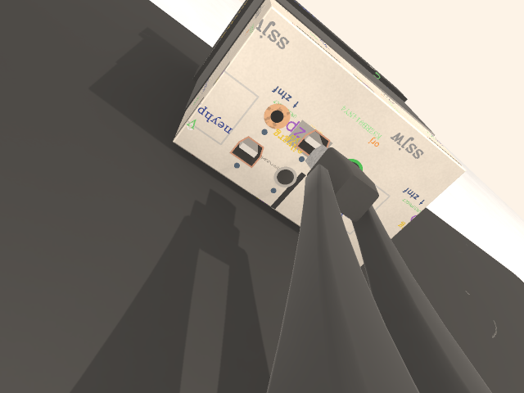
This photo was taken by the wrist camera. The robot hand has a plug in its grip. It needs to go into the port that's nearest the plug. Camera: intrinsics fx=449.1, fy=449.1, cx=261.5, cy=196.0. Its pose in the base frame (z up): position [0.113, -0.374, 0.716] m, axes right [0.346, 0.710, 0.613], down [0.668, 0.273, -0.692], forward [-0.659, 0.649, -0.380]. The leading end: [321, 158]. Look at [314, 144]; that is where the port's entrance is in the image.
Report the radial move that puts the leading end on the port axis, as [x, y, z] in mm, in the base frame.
[-0.4, -0.7, -0.6]
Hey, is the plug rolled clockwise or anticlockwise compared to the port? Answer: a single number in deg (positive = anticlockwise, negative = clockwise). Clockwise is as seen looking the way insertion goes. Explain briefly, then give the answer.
Across its leading end, its midline runs from [314, 167] to [328, 149]
Matched to the port, that would run from [314, 167] to [328, 149]
So it's rolled about 0°
Answer: 0
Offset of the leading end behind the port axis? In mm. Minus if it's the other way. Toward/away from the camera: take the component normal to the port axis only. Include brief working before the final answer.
Leading end at [321, 158], port at [314, 144]
Gap along the axis ≈ 10.9 mm
Pushed straight in, it lands at [317, 144]
Its miss has a component of 1.0 px away from the viewer
Scale that way ≈ 2.73 px/mm
Offset = 1.0 / 2.73 = 0.4 mm
Answer: 0.4
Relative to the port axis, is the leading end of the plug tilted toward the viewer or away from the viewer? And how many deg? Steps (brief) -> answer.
If it were straight, the plug would be seen about 26° from end-on
It's seen about 24° from end-on
Its back end leans 26 - 24 = 2° toward the viewer, so its leading end points away from the viewer
Answer: 2° away
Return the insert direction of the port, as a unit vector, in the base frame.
[-0.91, 0.43, 0.00]
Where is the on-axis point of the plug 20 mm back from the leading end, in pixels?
[340, 181]
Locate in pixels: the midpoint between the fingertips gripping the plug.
[337, 187]
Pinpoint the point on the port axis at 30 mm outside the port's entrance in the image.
[326, 186]
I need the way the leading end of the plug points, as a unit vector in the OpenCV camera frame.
[-0.14, -0.40, 0.91]
